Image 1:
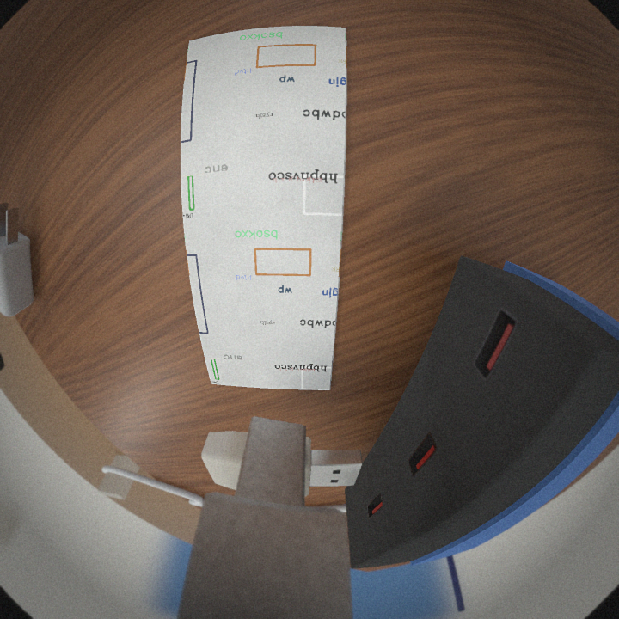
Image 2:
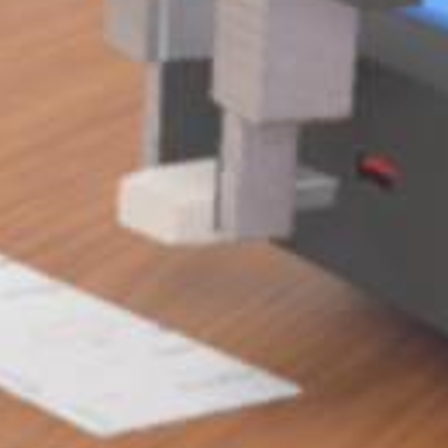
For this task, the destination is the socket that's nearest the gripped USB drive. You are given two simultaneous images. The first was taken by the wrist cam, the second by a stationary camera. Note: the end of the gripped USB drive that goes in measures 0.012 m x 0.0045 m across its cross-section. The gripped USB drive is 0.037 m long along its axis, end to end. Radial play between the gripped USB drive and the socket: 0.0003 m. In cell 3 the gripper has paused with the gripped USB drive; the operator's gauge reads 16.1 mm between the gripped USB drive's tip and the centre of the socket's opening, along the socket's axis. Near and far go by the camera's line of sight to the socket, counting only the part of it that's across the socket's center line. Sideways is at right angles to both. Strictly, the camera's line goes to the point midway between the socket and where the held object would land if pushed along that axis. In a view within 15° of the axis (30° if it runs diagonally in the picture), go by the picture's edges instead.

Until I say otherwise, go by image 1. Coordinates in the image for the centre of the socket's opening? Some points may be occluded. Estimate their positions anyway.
[421, 455]
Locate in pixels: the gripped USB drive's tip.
[357, 468]
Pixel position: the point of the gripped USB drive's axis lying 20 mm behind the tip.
[277, 467]
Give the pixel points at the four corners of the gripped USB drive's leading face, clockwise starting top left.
[360, 448], [363, 464], [354, 485], [353, 471]
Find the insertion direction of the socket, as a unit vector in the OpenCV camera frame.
[0.98, 0.16, 0.07]
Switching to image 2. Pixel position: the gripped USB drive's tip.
[313, 183]
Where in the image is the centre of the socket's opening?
[374, 171]
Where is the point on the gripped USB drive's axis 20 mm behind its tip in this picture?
[225, 198]
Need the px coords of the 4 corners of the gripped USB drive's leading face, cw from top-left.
[292, 163], [336, 179], [335, 204], [291, 187]
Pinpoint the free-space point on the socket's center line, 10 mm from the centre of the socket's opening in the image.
[327, 175]
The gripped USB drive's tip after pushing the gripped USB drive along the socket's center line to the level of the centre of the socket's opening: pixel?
[390, 175]
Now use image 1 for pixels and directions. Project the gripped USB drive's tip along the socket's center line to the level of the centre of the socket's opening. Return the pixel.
[413, 467]
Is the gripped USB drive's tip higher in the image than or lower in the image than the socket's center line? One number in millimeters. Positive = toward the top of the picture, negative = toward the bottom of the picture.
-3.1
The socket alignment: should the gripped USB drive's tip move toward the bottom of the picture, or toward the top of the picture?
Up
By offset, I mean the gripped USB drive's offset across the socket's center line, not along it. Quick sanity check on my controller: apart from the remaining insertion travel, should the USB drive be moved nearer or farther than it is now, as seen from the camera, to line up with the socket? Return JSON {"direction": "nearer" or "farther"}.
{"direction": "nearer"}
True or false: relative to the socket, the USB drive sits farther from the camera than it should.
True
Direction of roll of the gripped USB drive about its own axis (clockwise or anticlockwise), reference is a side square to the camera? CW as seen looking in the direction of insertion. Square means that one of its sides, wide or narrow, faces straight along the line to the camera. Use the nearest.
Anticlockwise
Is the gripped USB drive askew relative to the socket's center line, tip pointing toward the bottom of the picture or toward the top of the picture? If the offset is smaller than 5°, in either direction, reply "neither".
neither
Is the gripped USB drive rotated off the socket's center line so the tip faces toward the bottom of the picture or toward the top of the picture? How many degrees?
Up, 4.0°
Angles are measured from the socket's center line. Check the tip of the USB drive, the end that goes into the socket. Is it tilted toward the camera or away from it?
Toward the camera
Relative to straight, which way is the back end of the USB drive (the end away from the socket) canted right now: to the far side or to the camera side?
Far side
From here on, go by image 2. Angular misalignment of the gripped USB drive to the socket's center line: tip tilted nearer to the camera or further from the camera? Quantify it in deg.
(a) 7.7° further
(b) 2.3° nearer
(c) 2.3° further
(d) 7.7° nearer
a
